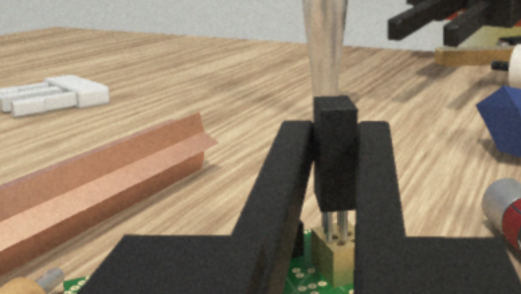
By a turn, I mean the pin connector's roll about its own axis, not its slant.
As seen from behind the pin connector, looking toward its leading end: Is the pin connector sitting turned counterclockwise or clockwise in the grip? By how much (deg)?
Counterclockwise, 11 degrees
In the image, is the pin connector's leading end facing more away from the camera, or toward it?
Away
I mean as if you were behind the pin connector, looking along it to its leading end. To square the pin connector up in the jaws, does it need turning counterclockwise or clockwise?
Clockwise
